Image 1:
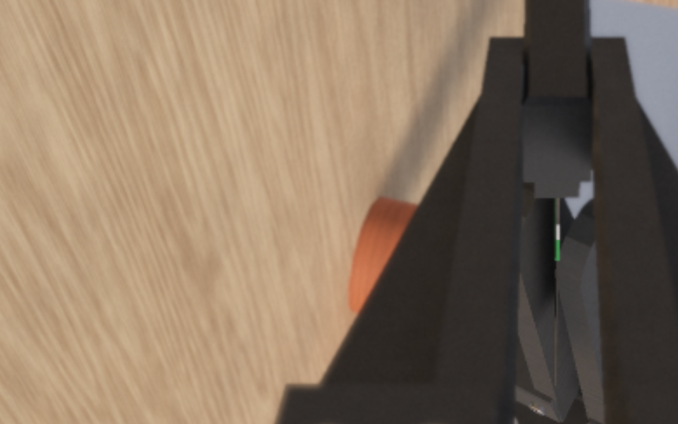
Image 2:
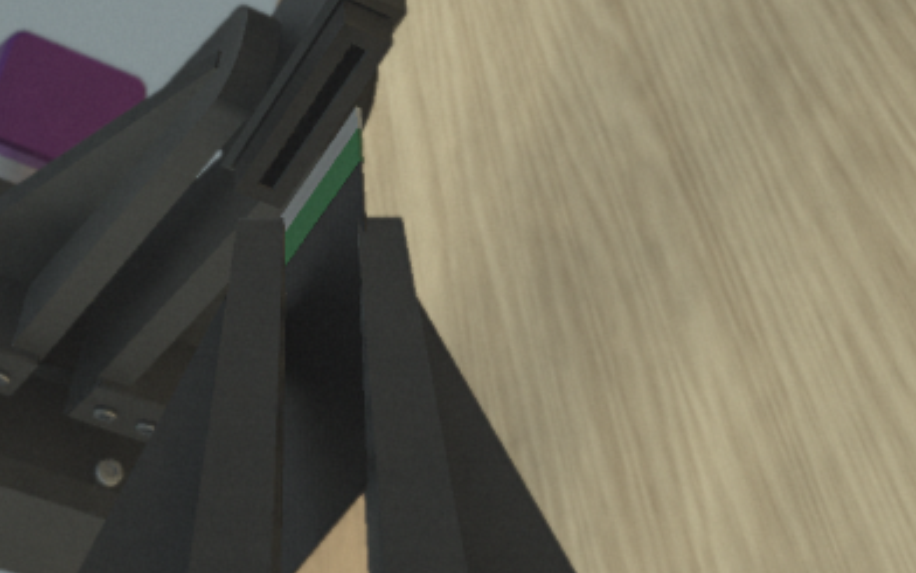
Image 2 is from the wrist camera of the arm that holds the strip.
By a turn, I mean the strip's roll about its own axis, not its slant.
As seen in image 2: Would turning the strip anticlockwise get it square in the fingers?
yes
